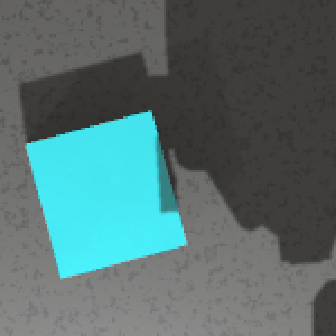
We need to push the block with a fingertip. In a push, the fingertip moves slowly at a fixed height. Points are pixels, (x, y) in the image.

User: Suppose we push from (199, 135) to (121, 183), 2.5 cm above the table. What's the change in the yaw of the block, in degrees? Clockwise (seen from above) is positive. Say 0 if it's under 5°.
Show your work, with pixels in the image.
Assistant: In the image, it goes mostly left.
The center of mass is at (104, 193).
The push's line passes through the center of mass.
Pushing left, through the center of mass, slides it with almost no turn.
Answer: 0
